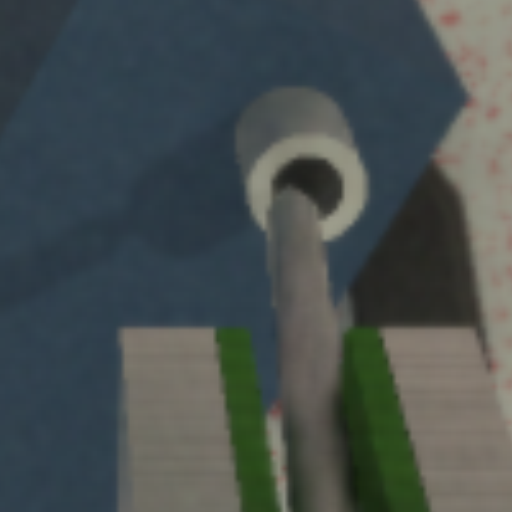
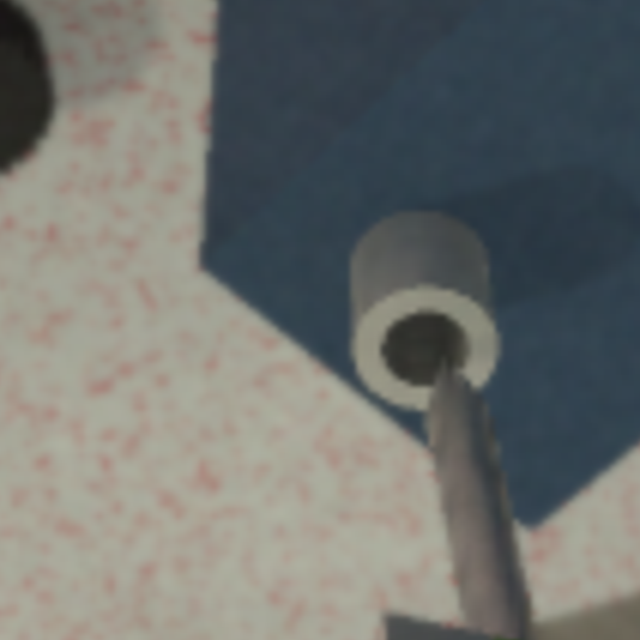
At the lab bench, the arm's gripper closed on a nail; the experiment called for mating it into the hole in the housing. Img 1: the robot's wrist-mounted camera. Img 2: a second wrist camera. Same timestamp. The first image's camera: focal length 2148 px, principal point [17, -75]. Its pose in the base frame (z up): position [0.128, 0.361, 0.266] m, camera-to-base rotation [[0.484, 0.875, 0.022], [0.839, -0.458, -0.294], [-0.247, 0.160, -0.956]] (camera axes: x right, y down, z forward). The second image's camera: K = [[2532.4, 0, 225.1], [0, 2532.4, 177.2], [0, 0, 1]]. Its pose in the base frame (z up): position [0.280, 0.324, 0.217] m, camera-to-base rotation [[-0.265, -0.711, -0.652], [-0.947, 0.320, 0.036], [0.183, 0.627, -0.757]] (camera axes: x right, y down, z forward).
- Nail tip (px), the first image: [289, 187]
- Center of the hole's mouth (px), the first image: [307, 189]
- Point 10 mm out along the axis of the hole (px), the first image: [324, 245]
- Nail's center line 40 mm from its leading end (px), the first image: [316, 437]
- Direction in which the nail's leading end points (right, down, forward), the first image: [0.08, -0.26, 0.96]
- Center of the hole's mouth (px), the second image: [425, 349]
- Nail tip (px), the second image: [445, 358]
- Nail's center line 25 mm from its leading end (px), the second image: [497, 615]
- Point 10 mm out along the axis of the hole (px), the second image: [432, 436]
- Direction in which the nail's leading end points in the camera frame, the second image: [-0.05, -0.52, 0.85]
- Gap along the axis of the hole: 0.2 mm
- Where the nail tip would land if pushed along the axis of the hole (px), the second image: [445, 357]
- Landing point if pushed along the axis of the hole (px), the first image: [289, 186]
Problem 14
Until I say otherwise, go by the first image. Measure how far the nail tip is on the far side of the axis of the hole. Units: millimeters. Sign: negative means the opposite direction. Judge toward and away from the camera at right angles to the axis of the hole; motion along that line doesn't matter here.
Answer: -0.7
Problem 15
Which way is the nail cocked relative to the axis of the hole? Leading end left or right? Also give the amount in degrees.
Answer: Right, 4°
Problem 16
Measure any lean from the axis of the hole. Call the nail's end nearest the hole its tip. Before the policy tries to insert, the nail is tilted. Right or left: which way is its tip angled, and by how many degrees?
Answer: Right, 4 degrees
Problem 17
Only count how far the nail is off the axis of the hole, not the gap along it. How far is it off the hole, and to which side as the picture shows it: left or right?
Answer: 1.3 mm to the left
